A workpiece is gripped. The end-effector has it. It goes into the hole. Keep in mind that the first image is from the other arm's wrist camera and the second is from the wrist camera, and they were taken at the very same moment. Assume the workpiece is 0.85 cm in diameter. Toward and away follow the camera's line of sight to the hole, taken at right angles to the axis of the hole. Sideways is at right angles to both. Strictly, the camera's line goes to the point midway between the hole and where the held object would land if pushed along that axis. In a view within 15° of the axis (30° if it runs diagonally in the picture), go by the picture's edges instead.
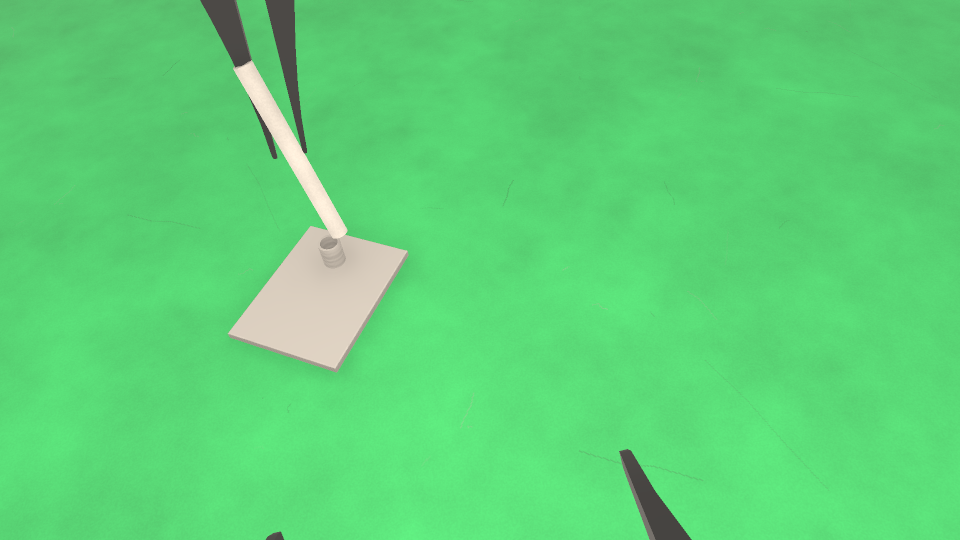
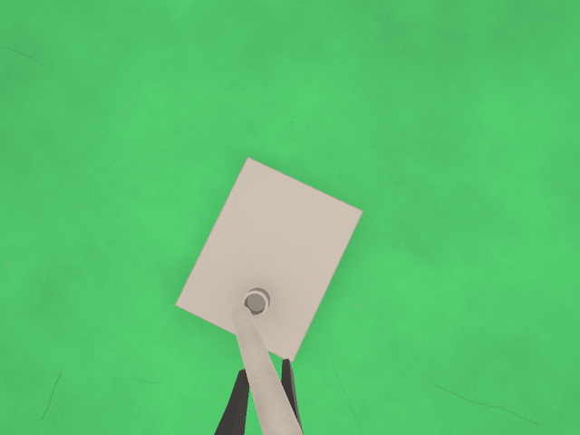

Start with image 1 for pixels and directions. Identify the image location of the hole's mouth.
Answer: (328, 242)
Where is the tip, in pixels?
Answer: (339, 233)
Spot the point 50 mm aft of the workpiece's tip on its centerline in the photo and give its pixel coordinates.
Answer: (291, 148)
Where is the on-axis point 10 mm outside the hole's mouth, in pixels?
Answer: (323, 228)
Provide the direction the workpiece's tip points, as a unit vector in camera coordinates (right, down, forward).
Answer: [0.30, 0.74, 0.61]
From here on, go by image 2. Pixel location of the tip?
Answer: (241, 315)
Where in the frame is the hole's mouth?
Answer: (254, 304)
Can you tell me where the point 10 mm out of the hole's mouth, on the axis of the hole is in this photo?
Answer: (252, 307)
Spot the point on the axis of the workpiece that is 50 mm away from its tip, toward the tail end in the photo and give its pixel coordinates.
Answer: (260, 371)
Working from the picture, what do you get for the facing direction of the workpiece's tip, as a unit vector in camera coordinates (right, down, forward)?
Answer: [-0.23, -0.11, 0.97]
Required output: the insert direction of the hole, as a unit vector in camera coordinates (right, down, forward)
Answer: [0.01, 0.08, 1.00]
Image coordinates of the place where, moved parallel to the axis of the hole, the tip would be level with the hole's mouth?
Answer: (241, 315)
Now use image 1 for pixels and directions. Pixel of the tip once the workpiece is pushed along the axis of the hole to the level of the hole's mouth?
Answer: (340, 235)
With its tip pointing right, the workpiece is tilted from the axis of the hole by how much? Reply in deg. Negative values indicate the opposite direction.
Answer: 10
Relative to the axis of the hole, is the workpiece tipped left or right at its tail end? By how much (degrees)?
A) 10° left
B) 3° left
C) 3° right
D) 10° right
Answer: A
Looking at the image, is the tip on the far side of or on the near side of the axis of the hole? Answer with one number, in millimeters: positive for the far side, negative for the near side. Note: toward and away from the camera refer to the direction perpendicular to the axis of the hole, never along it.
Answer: 2.7
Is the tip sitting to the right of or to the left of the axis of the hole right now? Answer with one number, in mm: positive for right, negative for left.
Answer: 6.6
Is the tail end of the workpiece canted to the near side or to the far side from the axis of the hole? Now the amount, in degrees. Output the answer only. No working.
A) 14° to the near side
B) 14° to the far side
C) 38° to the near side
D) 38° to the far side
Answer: B
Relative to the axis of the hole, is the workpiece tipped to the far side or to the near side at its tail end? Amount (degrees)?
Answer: far side, 14°
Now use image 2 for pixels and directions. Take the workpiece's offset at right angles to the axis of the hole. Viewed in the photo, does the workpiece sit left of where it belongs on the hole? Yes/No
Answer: Yes
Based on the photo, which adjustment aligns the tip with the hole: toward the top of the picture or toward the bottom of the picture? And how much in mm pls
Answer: up, 4.5 mm
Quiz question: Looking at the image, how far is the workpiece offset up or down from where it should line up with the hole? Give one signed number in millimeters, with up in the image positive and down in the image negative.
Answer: -4.5 mm
